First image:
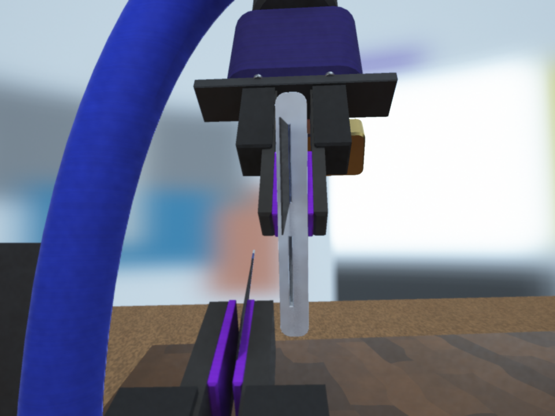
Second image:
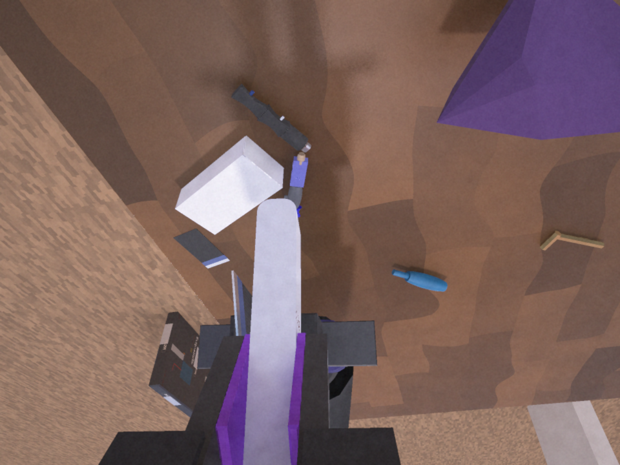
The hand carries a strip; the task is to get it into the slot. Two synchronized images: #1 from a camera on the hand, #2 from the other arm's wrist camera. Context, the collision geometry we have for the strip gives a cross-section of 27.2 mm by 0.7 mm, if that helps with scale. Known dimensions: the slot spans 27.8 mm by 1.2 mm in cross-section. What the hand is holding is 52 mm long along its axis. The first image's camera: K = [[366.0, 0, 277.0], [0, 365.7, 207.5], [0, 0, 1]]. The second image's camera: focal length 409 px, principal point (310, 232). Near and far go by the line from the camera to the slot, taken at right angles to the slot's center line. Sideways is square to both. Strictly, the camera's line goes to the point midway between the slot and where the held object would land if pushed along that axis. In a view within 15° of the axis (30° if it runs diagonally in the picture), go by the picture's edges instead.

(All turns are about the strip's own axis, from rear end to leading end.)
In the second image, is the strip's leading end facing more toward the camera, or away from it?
toward

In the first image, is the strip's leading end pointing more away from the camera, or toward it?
away

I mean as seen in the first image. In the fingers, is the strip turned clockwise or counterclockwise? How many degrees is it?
clockwise, 9 degrees
